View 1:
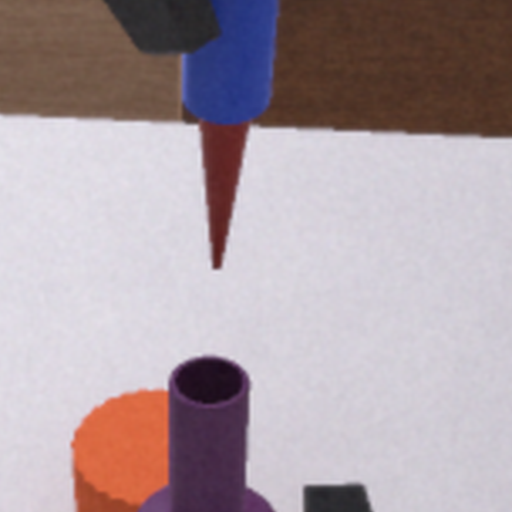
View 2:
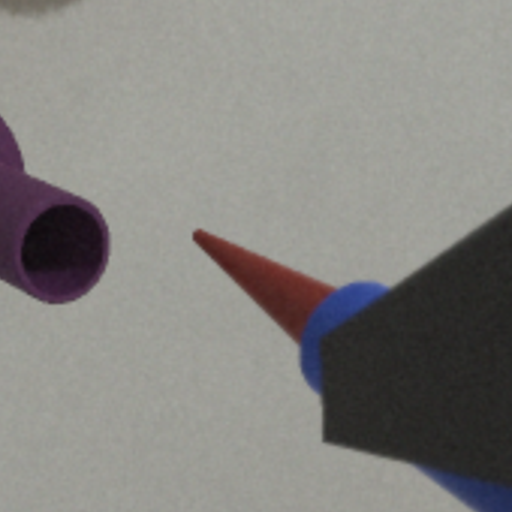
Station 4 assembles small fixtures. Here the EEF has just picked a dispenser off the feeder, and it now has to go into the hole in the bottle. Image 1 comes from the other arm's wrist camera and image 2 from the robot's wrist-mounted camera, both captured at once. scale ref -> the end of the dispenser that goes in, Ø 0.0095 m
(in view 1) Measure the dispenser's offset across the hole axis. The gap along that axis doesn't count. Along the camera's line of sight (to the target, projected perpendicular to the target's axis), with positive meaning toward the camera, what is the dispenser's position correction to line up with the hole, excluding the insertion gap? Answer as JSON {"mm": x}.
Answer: {"mm": 11.5}
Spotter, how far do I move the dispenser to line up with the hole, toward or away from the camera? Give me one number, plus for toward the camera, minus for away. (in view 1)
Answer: +11.5 mm
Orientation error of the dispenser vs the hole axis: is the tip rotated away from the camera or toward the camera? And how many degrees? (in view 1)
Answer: Away, 7°
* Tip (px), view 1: (216, 266)
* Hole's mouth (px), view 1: (209, 380)
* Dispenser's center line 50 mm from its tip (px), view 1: (229, 32)
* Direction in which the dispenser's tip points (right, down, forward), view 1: [0.01, 0.60, 0.80]
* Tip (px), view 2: (198, 236)
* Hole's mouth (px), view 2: (63, 250)
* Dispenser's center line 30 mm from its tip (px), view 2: (316, 316)
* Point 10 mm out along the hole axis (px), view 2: (99, 268)
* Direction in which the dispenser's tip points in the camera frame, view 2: [-0.53, -0.46, 0.71]
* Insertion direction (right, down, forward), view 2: [-0.61, -0.37, 0.69]
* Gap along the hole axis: 17.8 mm
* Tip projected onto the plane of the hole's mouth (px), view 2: (128, 206)
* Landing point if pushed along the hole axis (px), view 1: (215, 341)
